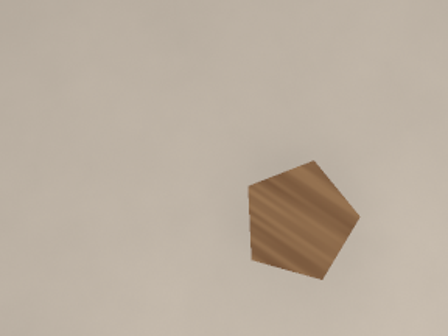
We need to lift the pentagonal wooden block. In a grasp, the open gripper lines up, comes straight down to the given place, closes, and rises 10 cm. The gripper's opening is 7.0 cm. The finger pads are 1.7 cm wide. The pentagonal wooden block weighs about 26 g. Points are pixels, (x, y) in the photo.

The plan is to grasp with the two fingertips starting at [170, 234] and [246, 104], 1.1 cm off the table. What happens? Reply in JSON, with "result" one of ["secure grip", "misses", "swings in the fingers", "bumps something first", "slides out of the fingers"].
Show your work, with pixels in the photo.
Way in: clear.
Between the pads: nothing. They close 1.2 cm to the side of it.
Answer: {"result": "misses"}
